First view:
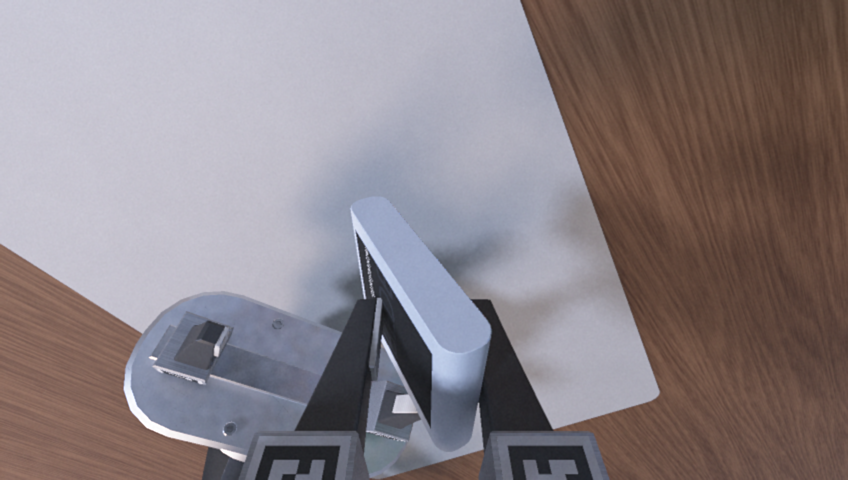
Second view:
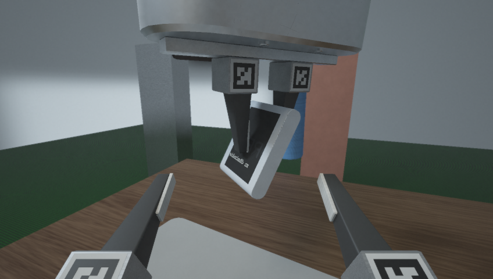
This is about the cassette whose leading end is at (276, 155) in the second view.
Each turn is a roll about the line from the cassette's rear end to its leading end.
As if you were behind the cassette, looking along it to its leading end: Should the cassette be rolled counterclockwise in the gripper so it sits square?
No
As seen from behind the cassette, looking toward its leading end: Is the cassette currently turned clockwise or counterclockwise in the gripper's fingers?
Counterclockwise
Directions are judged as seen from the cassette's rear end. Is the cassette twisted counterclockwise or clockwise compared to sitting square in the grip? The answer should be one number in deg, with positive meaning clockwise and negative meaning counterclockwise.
-28
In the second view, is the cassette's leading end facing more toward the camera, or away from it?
Toward
